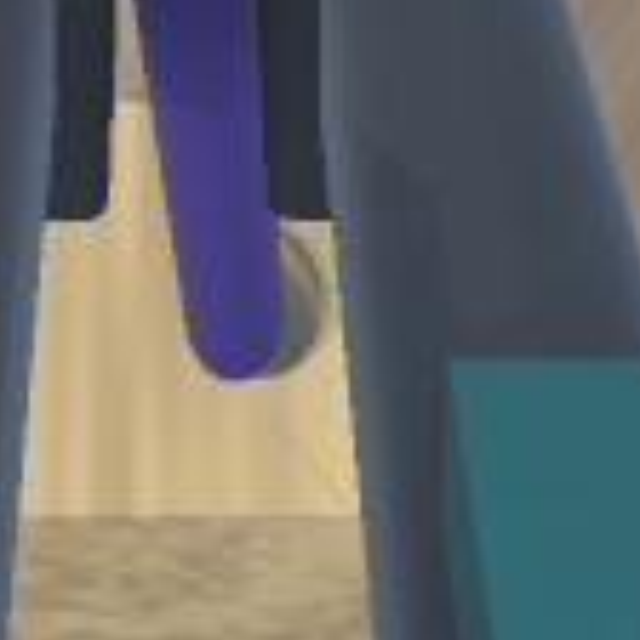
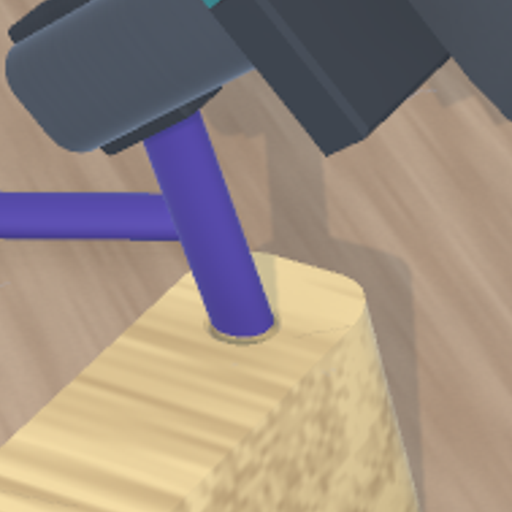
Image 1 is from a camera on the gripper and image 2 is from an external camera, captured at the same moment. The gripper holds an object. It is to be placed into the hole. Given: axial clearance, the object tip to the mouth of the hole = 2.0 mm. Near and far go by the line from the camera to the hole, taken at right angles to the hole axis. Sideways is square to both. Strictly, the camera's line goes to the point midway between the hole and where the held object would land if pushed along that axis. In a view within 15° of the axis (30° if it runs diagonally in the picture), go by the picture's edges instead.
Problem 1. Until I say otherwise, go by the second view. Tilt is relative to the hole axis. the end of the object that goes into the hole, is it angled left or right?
right
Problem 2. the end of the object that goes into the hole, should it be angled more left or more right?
left
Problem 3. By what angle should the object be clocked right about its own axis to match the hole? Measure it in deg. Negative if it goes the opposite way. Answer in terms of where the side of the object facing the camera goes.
0
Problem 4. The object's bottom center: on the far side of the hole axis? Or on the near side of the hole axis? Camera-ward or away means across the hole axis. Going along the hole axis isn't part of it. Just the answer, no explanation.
Near side
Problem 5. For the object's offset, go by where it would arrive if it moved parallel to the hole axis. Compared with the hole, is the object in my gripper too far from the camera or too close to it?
It's too close to the camera.
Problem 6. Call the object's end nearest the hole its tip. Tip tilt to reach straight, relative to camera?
2° toward the camera.
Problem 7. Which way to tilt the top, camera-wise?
Away from the camera.
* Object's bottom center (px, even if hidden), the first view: (235, 313)
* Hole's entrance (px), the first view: (265, 295)
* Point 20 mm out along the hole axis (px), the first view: (275, 117)
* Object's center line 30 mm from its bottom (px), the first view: (200, 22)
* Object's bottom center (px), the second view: (243, 322)
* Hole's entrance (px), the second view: (242, 323)
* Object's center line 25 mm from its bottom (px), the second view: (178, 145)
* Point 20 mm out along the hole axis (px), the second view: (199, 177)
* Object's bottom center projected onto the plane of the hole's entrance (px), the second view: (247, 336)
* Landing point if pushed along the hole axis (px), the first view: (234, 329)
